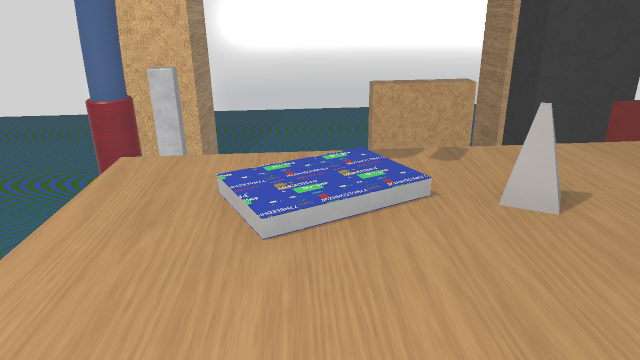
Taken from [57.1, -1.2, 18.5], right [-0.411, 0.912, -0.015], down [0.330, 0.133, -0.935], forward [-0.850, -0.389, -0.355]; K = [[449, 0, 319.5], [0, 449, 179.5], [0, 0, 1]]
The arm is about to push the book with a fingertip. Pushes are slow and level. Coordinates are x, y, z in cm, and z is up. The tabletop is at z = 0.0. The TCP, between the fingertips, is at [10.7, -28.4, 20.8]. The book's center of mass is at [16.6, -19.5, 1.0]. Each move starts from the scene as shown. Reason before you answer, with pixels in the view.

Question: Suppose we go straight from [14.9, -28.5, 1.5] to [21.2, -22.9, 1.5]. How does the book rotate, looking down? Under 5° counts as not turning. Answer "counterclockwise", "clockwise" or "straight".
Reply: Center of mass: [321, 184]
Path: [257, 165] to [271, 191]
Looking along the push, its line passes 5.6 cm right of the center of mass.
Pushing on the right turns it counterclockwise.
Answer: counterclockwise

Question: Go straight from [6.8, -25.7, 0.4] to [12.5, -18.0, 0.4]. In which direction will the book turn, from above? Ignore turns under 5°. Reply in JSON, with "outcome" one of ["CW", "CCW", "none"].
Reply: Center of mass: [321, 184]
Path: [309, 157] to [349, 179]
Looking along the push, its line passes 4.2 cm left of the center of mass.
Pushing on the left turns it clockwise.
Answer: {"outcome": "CW"}

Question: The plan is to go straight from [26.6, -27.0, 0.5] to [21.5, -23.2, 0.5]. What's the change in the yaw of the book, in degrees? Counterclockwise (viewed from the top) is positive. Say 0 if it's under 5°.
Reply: Center of mass: [321, 184]
Path: [205, 215] to [268, 201]
Looking along the push, its line passes 0.1 cm left of the center of mass.
That leaves almost no lever to turn it.
Answer: 0

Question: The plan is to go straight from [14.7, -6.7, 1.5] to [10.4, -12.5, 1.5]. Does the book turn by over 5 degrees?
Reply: Center of mass: [321, 184]
Path: [448, 191] to [401, 170]
Looking along the push, its line passes 9.2 cm right of the center of mass.
Pushing on the right turns it counterclockwise.
Answer: Yes.

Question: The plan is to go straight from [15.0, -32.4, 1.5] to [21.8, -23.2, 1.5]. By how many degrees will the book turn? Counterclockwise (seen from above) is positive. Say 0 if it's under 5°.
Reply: Center of mass: [321, 184]
Path: [228, 161] to [266, 192]
Looking along the push, its line passes 6.4 cm right of the center of mass.
Pushing on the right turns it counterclockwise.
Answer: 28

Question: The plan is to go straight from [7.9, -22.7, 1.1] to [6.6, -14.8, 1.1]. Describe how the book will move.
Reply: Center of mass: [321, 184]
Path: [327, 157] to [390, 161]
Looking along the push, its line passes 9.1 cm left of the center of mass.
Pushing on the left turns it clockwise.
Answer: It slides, and turns clockwise by about 20° (seen from above).
